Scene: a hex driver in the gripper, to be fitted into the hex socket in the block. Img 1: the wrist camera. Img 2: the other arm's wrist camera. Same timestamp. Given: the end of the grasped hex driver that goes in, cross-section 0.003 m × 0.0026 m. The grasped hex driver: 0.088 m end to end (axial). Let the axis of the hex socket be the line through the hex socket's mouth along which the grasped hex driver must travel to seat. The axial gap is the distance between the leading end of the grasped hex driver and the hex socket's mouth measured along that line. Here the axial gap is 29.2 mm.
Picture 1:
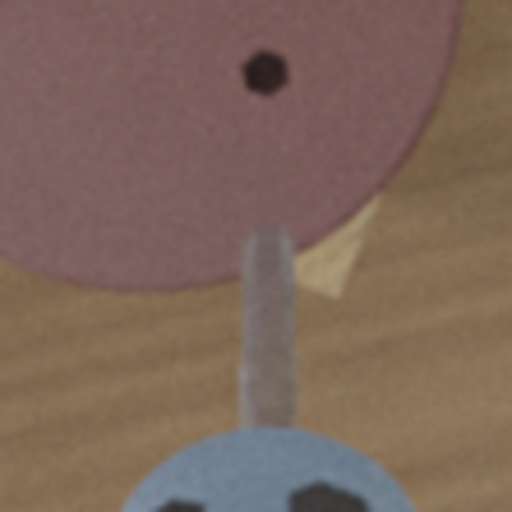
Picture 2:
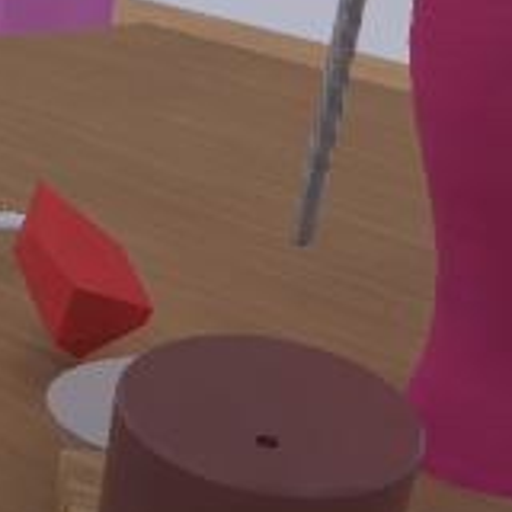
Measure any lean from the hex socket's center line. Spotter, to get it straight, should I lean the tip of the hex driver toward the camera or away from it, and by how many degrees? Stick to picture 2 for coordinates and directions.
Away from the camera, 2°

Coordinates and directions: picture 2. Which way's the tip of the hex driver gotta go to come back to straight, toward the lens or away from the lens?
Away

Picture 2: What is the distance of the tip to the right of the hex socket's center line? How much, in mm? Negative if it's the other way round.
-1.1

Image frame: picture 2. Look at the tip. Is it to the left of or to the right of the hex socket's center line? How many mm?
1.1 mm left

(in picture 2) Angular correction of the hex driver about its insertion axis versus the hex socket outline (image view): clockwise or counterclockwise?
clockwise
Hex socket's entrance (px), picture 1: (265, 73)
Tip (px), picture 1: (268, 243)
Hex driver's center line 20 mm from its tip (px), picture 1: (268, 372)
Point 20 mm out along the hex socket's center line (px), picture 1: (273, 174)
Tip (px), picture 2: (301, 242)
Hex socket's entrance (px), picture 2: (267, 441)
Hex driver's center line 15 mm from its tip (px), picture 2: (326, 125)
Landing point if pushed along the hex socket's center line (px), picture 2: (259, 441)
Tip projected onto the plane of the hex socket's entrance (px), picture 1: (258, 87)

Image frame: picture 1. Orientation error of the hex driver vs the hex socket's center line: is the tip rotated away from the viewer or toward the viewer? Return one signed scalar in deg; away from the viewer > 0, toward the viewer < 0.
1

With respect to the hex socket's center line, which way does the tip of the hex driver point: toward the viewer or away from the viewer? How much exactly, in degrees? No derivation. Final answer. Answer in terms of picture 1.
1° away
